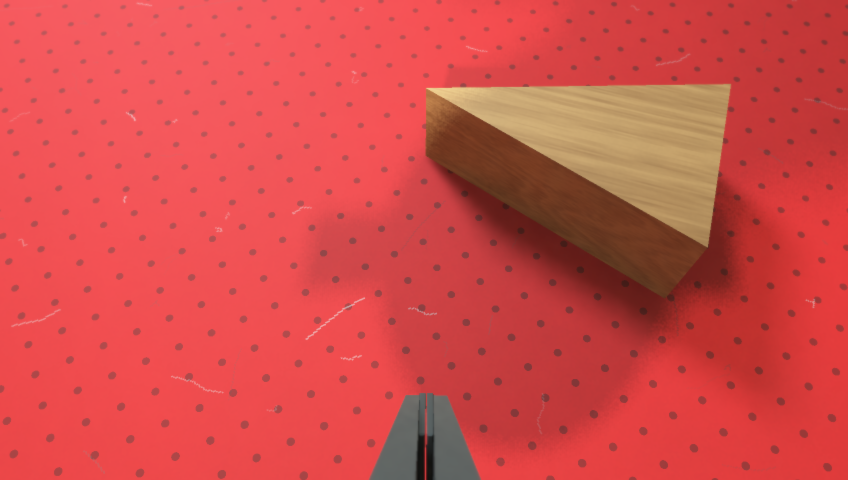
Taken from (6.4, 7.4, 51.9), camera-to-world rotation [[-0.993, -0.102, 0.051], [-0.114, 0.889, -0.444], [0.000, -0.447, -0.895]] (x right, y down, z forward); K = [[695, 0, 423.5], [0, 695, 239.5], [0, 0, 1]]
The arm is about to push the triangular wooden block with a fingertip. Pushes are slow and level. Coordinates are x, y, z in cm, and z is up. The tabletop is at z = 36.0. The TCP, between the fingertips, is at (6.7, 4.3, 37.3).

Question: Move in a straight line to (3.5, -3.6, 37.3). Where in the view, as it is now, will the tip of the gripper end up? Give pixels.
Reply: (584, 125)

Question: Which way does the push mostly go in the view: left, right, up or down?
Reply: up

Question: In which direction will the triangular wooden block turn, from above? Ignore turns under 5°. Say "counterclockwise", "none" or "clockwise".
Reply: clockwise
